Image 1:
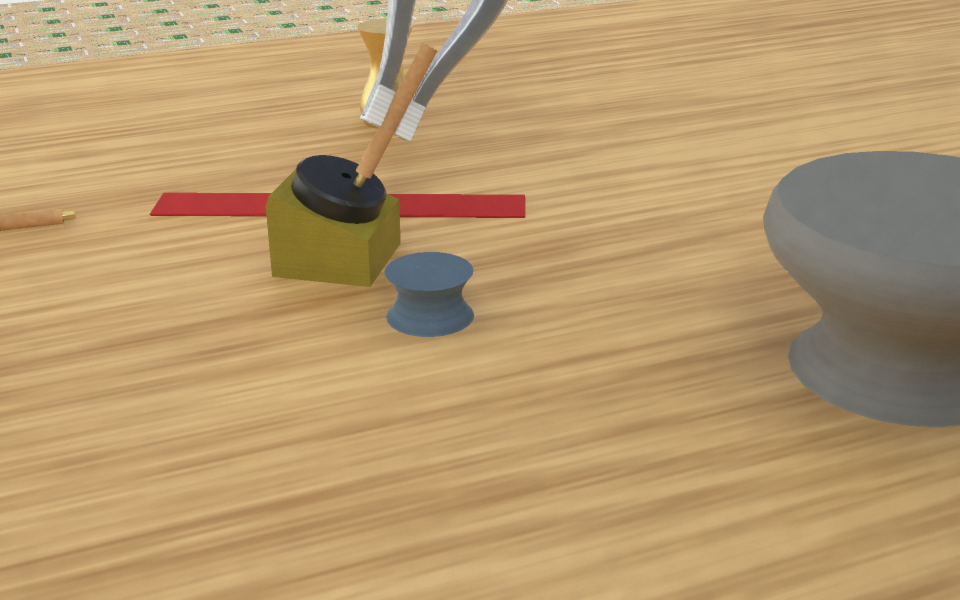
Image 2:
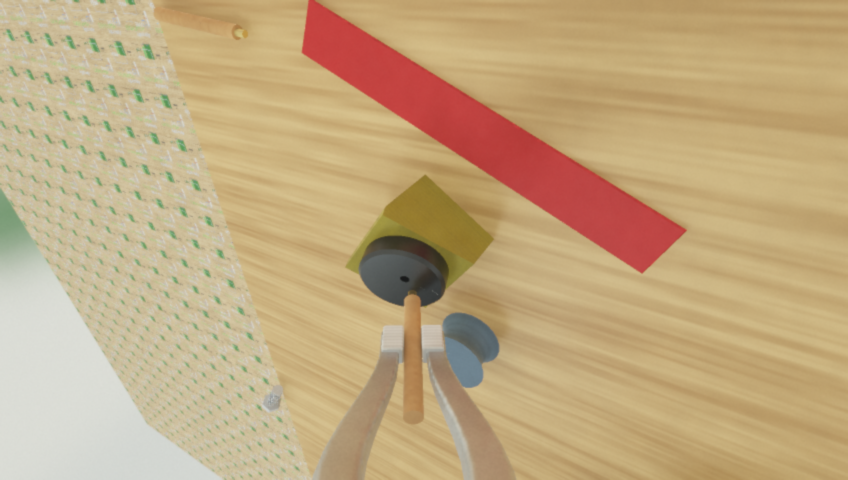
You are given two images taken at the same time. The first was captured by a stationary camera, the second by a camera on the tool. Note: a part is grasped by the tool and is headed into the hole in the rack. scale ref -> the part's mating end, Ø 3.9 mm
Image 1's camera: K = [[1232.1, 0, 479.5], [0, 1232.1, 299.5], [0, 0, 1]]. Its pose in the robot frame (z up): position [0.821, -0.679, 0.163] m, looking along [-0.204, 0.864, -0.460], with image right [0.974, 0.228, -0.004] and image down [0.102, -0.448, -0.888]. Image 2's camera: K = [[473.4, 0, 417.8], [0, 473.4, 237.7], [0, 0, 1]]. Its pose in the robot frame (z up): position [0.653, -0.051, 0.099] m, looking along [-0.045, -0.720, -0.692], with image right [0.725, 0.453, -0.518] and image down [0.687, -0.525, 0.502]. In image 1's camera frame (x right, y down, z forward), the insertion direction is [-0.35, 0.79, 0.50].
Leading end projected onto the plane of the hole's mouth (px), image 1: (356, 187)
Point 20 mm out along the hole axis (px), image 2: (392, 316)
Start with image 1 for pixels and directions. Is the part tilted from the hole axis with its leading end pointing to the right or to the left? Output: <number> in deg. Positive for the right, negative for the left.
-8
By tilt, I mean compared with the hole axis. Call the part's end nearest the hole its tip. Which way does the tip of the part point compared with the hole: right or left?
Left
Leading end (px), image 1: (357, 185)
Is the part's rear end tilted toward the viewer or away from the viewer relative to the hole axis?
Away
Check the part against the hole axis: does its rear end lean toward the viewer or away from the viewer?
Away
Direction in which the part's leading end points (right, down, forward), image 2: [-0.02, -0.53, 0.85]
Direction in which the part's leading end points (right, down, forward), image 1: [-0.48, 0.86, 0.18]
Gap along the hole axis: 0.8 mm
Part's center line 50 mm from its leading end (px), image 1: (412, 80)
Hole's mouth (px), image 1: (346, 175)
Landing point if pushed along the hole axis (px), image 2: (412, 291)
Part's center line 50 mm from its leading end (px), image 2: (413, 380)
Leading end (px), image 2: (412, 293)
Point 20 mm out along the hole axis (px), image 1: (360, 135)
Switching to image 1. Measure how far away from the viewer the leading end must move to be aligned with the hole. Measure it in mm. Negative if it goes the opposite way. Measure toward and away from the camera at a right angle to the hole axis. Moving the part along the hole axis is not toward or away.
6.9
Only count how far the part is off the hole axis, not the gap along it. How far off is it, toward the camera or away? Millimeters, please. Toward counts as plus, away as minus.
+6.9 mm
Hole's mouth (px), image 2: (404, 279)
